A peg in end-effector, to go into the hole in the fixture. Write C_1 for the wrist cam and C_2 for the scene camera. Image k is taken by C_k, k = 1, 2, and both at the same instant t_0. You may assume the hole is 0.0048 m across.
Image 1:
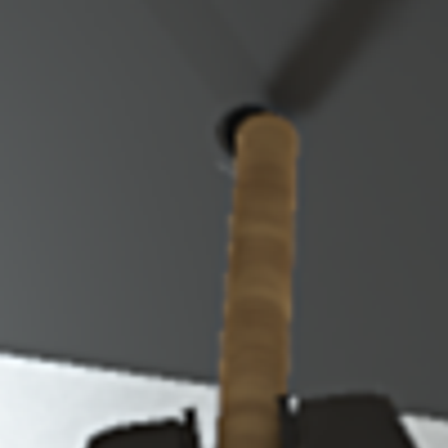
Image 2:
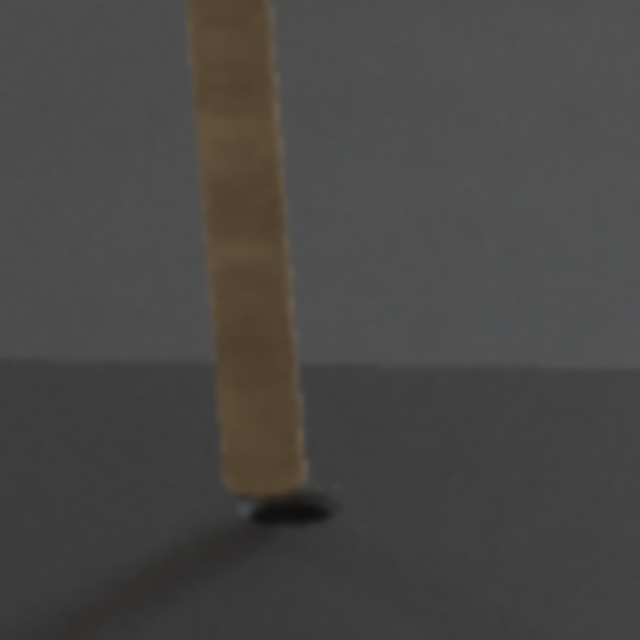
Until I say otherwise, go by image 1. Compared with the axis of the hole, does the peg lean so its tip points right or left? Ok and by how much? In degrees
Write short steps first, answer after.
Tip at (267, 135)
30 mm back along its center line: (252, 394)
If it were straight, that would be at (226, 401)
The difference has a component of 24.8 px right
At about 15.33 px/mm, that's 24.8 / 15.33 = 1.6 mm
Its tail end leans asin(1.6 / 30) = 3° that way, so its tip points left
Answer: 3° left
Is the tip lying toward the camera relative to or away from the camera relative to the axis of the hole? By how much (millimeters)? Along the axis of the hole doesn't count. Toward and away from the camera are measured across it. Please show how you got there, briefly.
Image 1: tip at (267, 135), hole at (253, 134)
Image 2: tip at (266, 489), hole at (289, 508)
Let g be the gap along the axis, d the offset away from image 1's camera, and s the offset to the right in image 1
s ≈ 1.1 mm
In image 1 it looks -0.1 mm out along the axis: 0.59 g + 0.81 d = -0.1
In image 2 it looks 1.1 mm out along the axis: 0.94 g + 0.34 d + 0.05 s = 1.1
Solving: g = 1.6 mm, d = -1.3 mm
Answer: 1.3 mm toward
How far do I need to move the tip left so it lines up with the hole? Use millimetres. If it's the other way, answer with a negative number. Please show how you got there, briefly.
Tip at (267, 135), hole at (253, 134)
Gap along the axis ≈ 1.6 mm
Pushed straight in, it lands at (269, 124)
Its miss has a component of 14.8 px right
Scale that way ≈ 13.12 px/mm
Offset = 14.8 / 13.12 = 1.1 mm
Answer: 1.1
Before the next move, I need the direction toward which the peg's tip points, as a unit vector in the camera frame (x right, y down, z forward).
[0.09, -0.47, 0.88]
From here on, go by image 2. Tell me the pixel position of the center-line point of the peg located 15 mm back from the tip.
(246, 236)
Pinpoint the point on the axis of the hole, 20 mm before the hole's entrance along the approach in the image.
(284, 168)
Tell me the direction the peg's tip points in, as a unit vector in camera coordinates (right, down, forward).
[0.02, 0.95, 0.32]
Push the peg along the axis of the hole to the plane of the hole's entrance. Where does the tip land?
(266, 515)
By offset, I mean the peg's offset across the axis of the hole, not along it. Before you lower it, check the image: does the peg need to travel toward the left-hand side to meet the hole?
No
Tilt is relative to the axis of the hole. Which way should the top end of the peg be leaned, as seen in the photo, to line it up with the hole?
Right
